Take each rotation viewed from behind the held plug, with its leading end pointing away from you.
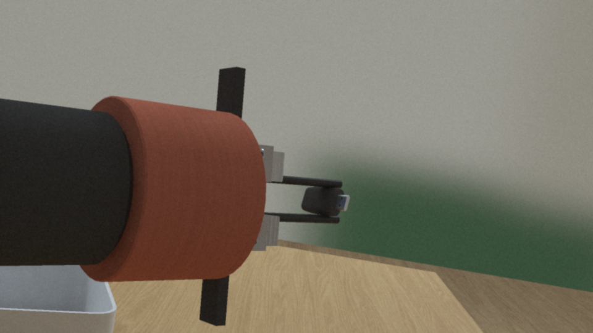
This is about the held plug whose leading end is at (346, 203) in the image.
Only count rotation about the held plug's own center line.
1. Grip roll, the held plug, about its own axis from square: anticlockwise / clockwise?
Anticlockwise
